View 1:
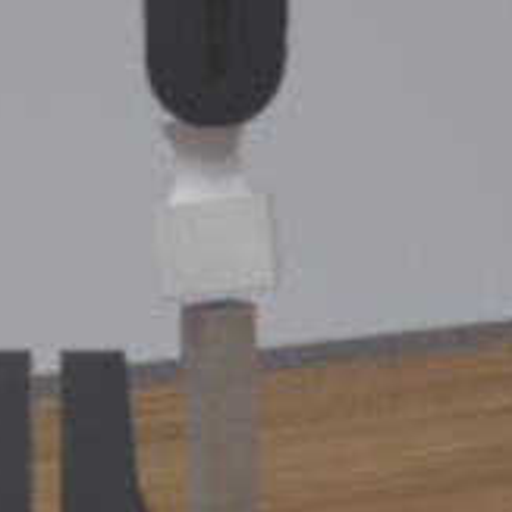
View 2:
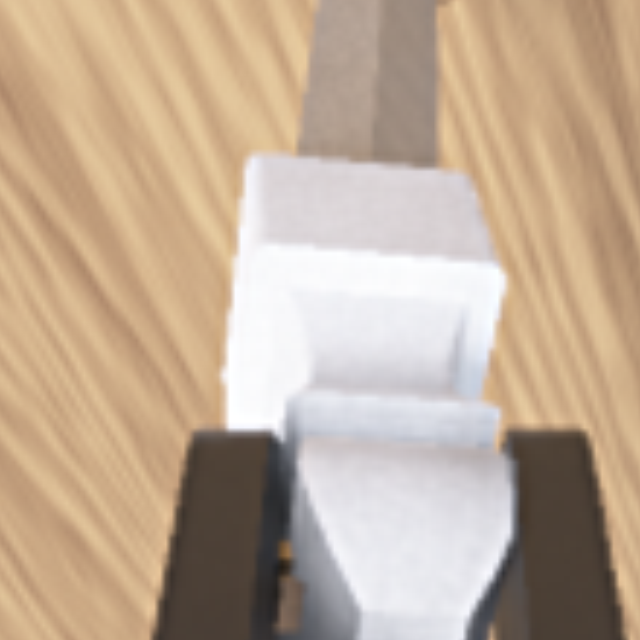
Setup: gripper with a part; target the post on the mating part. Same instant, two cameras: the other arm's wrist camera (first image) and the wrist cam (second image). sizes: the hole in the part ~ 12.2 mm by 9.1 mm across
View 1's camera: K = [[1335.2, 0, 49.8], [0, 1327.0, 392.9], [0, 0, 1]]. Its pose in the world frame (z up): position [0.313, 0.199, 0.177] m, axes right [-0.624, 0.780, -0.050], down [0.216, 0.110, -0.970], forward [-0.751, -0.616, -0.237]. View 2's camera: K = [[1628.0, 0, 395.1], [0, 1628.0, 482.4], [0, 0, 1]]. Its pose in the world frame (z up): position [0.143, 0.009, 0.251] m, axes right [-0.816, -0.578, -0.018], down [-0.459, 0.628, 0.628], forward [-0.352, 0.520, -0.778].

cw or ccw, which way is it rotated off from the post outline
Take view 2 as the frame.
cw
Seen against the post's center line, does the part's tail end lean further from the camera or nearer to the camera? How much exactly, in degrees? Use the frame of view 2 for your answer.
nearer, 5°
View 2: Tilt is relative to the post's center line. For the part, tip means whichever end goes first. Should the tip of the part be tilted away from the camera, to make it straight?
No
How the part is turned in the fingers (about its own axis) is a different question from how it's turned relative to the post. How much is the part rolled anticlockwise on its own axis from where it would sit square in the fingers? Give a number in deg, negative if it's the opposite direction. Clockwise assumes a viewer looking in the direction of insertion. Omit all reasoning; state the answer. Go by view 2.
-8
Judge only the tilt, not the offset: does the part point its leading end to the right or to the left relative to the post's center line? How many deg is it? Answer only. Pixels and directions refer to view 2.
left, 6°
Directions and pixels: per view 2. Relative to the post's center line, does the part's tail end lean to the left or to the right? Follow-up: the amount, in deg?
right, 6°
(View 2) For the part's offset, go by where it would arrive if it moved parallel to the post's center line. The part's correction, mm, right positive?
1.4 mm
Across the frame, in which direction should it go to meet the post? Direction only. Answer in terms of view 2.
right
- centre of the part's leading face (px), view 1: [222, 290]
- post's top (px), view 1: [217, 304]
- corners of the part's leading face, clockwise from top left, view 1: [158, 300], [171, 293], [284, 281], [279, 287]
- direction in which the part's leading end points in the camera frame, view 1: [0.12, 0.99, 0.12]
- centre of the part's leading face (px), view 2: [345, 281]
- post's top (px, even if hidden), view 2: [363, 254]
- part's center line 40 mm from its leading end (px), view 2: [392, 577]
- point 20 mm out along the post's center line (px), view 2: [354, 394]
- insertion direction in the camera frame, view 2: [0.02, -0.63, 0.78]
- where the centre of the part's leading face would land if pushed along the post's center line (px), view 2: [346, 263]
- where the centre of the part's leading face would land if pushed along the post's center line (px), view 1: [223, 305]
